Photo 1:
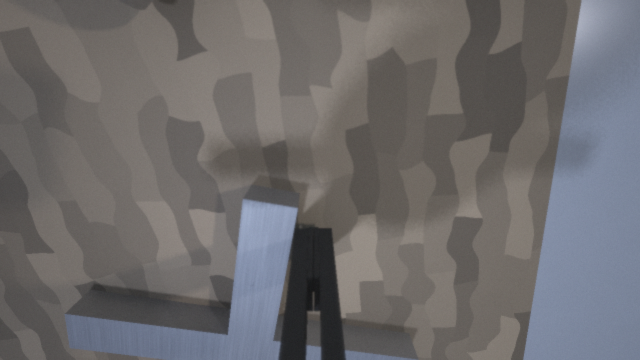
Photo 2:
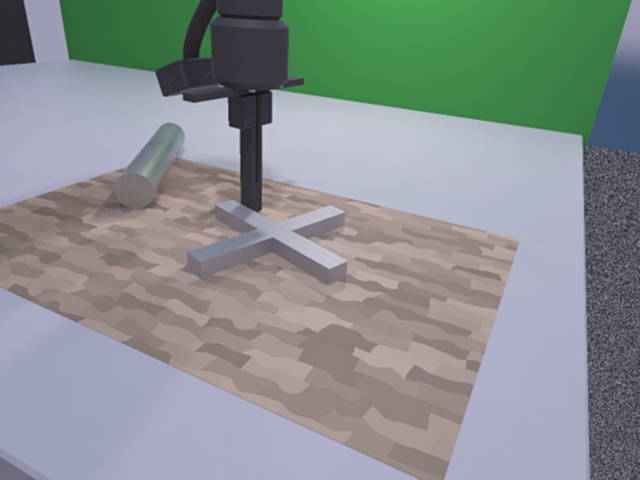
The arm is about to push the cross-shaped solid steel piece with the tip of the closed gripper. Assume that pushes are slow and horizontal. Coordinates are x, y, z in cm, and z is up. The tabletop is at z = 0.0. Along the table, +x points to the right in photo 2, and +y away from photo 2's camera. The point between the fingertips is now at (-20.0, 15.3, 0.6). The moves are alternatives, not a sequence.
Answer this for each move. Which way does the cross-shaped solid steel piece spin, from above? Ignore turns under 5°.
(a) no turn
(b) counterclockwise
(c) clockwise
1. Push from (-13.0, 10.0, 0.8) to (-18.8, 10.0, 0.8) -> a
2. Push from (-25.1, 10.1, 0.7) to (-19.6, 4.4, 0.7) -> b
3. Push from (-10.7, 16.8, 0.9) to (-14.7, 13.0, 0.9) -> a
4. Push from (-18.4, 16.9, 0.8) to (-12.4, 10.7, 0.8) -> c
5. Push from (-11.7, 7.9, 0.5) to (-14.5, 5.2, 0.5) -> c
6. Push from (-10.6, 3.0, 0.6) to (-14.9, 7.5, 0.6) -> a
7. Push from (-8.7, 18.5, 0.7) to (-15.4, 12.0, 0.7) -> a
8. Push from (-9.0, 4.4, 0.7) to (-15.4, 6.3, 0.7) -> c
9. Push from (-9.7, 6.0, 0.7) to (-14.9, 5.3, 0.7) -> c
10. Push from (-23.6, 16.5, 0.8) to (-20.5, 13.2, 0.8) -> a
